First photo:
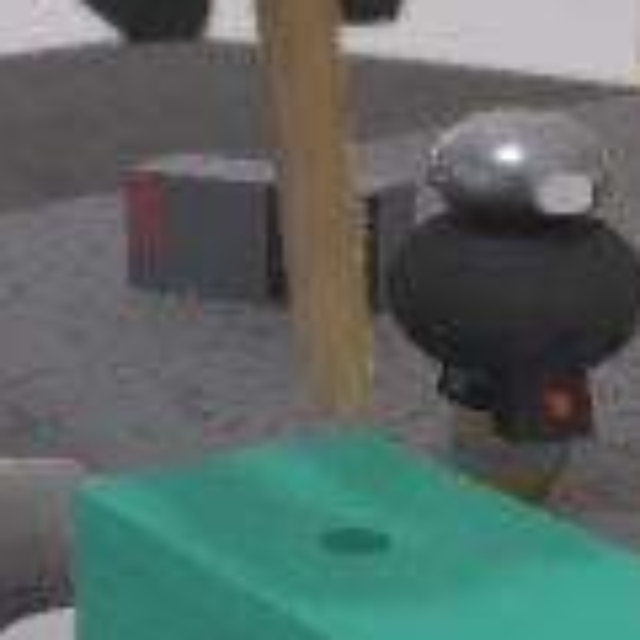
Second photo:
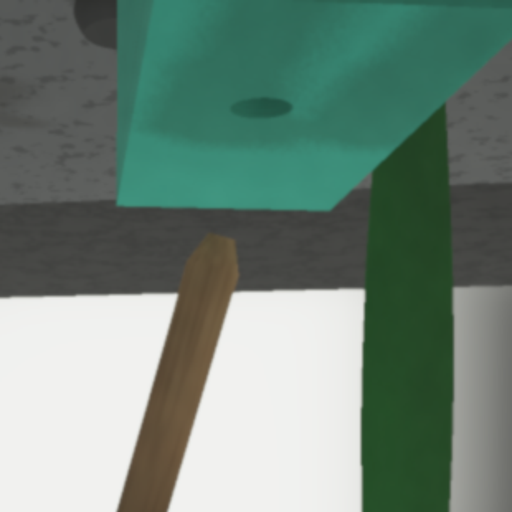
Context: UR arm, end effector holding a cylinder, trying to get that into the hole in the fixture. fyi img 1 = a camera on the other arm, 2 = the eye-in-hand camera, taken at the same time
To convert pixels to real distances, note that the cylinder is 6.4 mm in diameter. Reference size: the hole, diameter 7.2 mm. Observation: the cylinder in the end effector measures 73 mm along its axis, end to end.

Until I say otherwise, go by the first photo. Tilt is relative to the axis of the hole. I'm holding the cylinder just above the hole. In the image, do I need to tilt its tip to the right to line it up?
No

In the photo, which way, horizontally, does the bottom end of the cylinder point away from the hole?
Right

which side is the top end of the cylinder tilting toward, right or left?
left

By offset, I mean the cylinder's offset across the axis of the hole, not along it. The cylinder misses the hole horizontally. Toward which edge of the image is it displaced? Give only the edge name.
left

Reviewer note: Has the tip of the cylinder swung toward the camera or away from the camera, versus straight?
The tip has swung 18° away from the camera.

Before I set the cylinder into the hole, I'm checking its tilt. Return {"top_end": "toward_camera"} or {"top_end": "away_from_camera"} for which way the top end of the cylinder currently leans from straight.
{"top_end": "toward_camera"}

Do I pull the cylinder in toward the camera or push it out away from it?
Push it out away from the camera, 4.9 mm.

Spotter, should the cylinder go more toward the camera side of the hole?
No
